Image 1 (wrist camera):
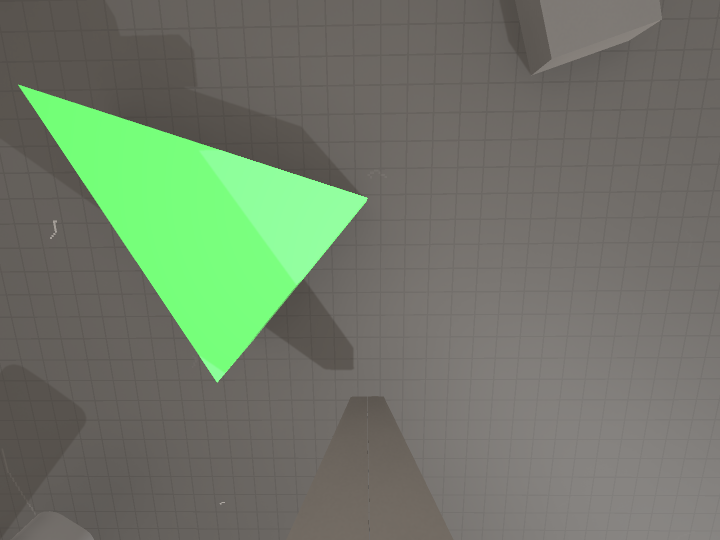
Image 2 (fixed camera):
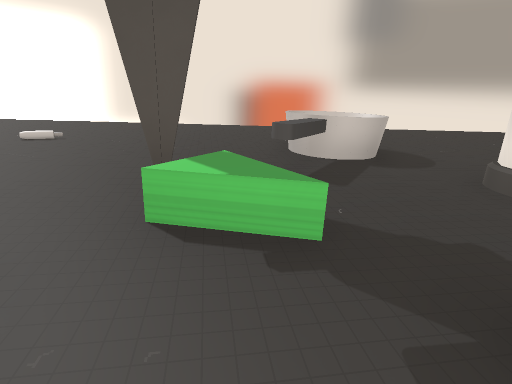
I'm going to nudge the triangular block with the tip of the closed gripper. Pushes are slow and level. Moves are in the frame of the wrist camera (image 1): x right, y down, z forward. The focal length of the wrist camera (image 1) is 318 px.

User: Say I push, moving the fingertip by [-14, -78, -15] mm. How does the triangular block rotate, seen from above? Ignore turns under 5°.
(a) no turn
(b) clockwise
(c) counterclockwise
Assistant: c

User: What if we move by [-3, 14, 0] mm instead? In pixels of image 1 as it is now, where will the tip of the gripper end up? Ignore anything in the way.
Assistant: [358, 443]
